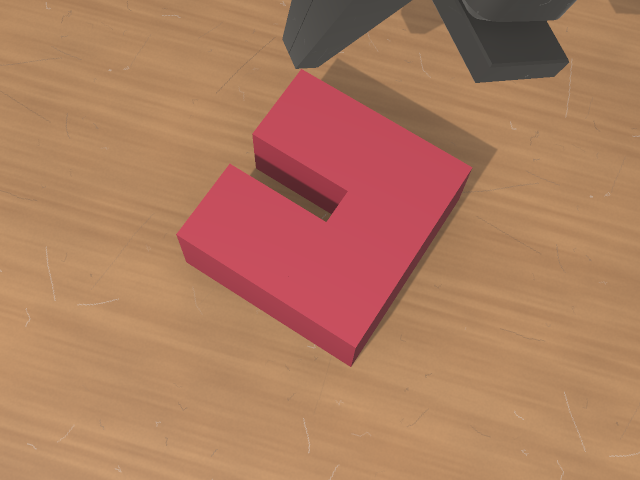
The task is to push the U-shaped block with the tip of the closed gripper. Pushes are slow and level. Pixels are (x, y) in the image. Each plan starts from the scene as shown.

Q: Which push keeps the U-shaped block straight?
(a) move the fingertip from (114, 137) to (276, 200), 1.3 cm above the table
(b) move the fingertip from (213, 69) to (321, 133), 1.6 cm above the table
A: (a)

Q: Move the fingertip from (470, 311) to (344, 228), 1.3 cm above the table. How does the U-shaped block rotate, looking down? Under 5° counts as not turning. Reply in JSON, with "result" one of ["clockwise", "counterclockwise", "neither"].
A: {"result": "neither"}

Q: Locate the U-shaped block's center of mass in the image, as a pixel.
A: (329, 218)

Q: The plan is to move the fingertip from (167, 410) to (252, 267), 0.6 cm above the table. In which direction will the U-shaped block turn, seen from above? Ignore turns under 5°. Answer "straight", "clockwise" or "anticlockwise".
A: clockwise

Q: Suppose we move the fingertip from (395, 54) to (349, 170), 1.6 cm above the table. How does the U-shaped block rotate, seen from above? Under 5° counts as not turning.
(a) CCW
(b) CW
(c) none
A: c

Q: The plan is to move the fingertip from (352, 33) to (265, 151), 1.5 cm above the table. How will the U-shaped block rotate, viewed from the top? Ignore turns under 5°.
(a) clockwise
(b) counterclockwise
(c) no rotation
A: b

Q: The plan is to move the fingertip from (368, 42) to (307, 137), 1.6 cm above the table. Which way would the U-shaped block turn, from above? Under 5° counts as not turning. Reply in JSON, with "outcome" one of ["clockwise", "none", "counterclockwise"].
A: {"outcome": "counterclockwise"}

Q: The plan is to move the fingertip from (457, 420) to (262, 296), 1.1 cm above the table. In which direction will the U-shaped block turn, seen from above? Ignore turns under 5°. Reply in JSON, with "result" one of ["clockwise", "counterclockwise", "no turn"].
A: {"result": "clockwise"}

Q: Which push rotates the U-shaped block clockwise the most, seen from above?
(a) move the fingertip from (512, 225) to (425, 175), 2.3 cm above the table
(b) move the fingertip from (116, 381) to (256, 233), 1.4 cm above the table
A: (b)

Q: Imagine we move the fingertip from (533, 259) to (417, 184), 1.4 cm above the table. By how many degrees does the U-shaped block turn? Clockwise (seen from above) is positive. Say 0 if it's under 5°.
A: -16

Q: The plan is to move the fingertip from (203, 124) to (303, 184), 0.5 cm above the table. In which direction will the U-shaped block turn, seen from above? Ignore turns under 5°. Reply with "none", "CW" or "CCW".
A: CW

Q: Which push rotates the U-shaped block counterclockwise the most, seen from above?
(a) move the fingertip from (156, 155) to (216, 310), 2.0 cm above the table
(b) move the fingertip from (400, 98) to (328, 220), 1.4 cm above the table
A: (a)
